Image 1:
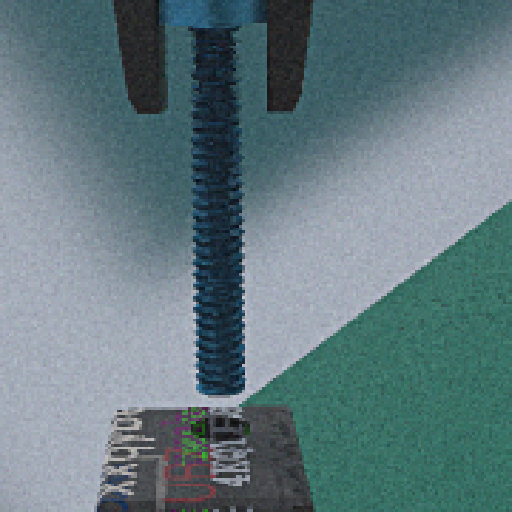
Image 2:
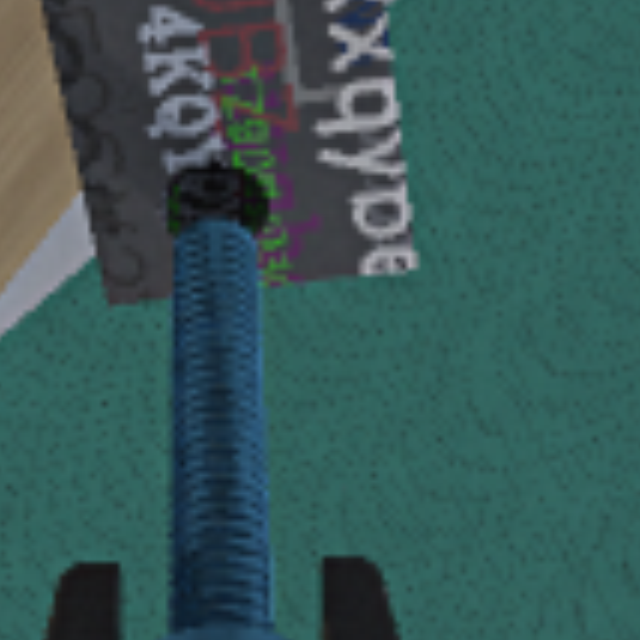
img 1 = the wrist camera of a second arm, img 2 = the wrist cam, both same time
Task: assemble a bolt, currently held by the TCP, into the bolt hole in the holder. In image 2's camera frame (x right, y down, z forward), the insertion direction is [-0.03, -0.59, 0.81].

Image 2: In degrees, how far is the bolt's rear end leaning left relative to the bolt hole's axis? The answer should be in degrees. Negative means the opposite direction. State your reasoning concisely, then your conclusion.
Tip at [214, 250]
20 mm back along its center line: [218, 489]
If it were straight, that would be at [218, 489]
The difference has a component of 0.3 px right
At about 20.05 px/mm, that's 0.3 / 20.05 = 0.0 mm
Its rear end leans asin(0.0 / 20) = 0° that way
Answer: 0
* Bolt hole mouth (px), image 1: [221, 428]
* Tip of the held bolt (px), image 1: [220, 389]
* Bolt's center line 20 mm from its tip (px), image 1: [216, 183]
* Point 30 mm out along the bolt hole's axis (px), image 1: [215, 116]
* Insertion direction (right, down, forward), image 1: [0.02, 0.93, 0.37]
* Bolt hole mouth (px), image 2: [214, 207]
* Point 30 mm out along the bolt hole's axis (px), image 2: [220, 573]
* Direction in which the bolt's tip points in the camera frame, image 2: [-0.03, -0.59, 0.81]
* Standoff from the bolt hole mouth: 4.1 mm
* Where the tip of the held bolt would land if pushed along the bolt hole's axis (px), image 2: [214, 208]
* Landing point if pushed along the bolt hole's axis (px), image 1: [221, 428]
